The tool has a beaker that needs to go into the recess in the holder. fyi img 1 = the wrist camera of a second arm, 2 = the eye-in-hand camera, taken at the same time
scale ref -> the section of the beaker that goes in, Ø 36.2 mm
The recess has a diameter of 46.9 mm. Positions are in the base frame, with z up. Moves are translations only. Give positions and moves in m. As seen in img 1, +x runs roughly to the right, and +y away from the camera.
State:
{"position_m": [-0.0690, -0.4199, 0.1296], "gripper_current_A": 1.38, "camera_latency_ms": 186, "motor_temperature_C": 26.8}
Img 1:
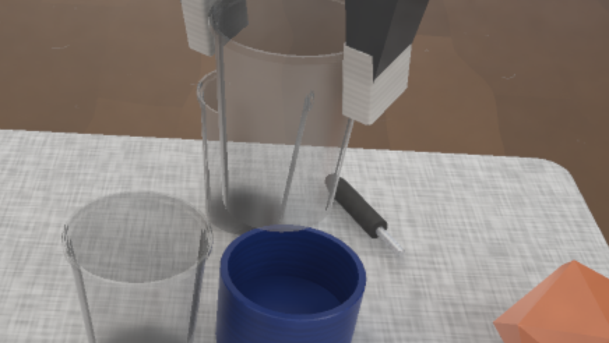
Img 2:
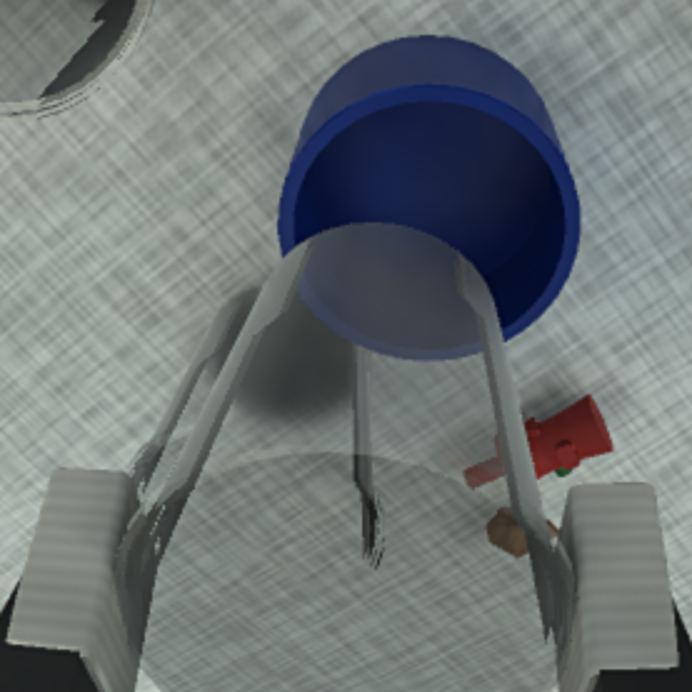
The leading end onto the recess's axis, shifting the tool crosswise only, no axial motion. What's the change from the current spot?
[0.0087, -0.0015, 0.0000]
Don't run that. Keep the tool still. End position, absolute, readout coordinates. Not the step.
[-0.0690, -0.4199, 0.1296]
